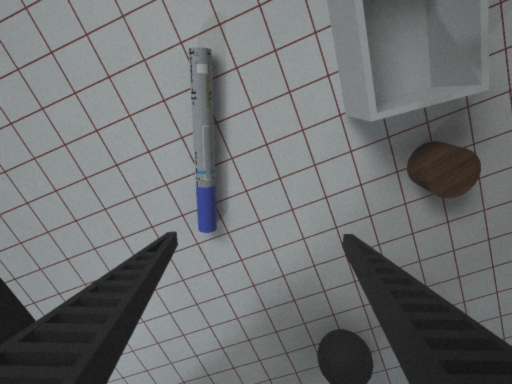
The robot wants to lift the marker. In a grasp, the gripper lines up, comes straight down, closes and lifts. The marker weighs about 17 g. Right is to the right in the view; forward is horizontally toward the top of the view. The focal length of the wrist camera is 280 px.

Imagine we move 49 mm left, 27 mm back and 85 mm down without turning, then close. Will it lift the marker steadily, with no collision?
Yes
